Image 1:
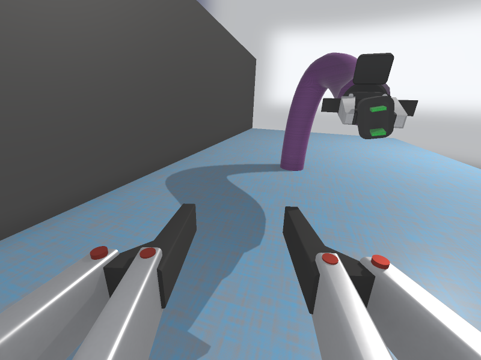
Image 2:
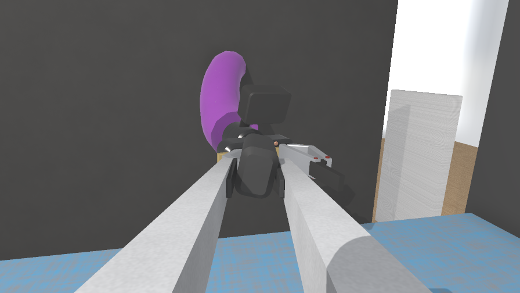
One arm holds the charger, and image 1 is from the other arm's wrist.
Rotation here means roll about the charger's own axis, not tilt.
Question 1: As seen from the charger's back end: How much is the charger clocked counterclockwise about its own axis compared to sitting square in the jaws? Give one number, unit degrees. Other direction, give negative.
-12.6
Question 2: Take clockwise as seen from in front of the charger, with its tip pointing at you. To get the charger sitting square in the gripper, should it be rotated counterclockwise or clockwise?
clockwise
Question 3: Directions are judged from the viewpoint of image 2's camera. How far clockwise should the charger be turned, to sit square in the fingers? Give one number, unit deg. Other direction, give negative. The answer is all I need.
-12.6
